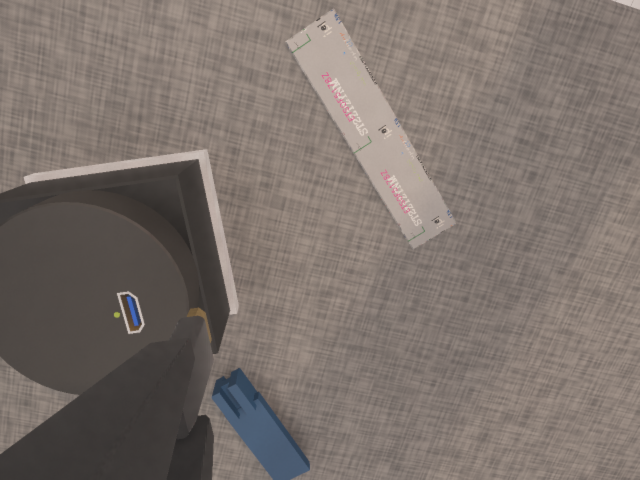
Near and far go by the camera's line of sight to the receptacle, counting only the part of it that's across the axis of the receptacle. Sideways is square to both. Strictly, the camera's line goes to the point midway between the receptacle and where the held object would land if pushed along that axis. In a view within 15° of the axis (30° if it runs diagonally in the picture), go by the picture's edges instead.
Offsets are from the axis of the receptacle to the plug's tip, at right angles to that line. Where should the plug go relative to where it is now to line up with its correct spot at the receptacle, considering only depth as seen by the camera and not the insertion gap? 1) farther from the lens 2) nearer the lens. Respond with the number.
1

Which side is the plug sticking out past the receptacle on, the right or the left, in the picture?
right

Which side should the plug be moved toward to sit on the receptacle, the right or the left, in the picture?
left
